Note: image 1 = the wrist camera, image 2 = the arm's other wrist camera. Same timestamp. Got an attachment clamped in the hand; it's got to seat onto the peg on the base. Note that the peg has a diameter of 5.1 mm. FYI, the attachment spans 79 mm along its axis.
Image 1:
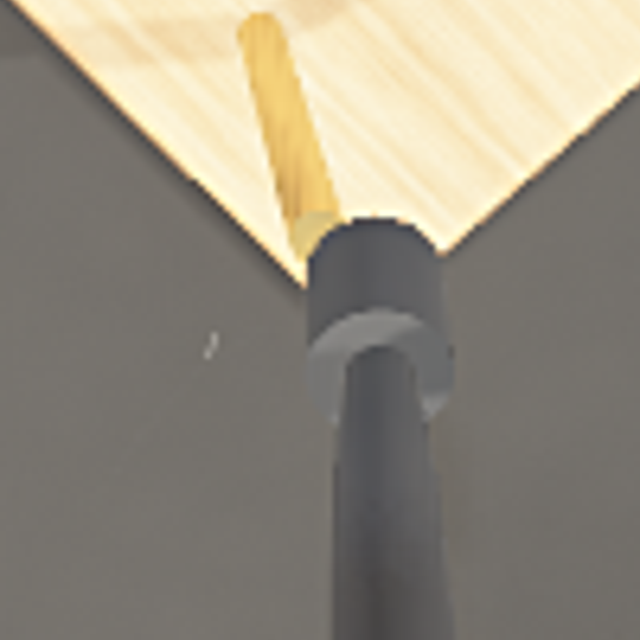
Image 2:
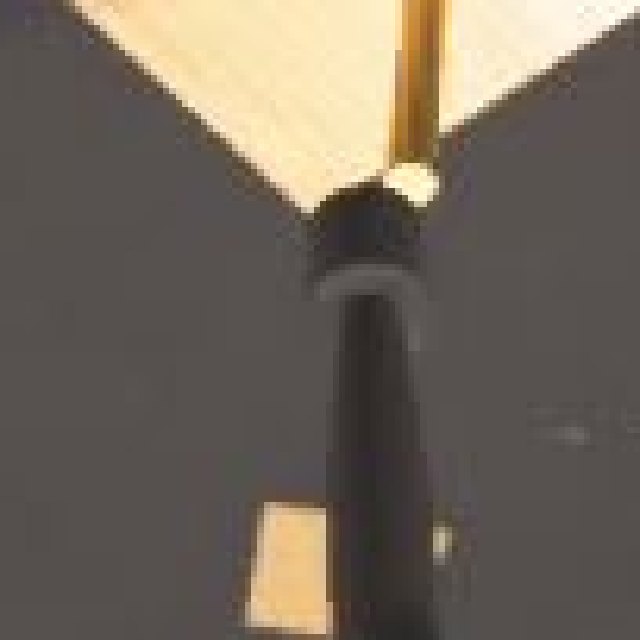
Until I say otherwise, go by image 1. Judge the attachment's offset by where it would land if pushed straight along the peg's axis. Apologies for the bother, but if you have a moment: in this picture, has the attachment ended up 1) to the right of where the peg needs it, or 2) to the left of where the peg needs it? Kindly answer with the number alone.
1
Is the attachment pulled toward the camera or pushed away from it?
pushed
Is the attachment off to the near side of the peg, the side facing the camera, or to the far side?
far
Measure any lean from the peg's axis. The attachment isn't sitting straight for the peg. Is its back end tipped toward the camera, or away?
Away
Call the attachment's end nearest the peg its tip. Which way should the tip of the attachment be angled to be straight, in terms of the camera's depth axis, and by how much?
Away from the camera, 9°
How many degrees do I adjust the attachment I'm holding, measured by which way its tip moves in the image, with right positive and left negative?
-8°
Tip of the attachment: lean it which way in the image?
Left
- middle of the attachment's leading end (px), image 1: (374, 274)
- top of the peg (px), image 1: (319, 239)
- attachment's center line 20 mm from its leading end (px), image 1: (381, 418)
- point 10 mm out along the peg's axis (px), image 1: (331, 282)
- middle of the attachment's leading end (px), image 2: (365, 233)
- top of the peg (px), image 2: (409, 184)
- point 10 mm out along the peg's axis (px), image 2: (403, 252)
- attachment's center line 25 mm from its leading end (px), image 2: (373, 386)
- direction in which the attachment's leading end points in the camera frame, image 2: [0.00, -0.56, 0.83]
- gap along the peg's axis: 7.9 mm
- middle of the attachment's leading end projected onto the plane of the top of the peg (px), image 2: (371, 180)
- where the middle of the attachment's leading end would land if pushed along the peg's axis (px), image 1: (363, 240)
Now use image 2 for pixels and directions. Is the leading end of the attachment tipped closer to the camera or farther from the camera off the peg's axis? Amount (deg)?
11 degrees farther
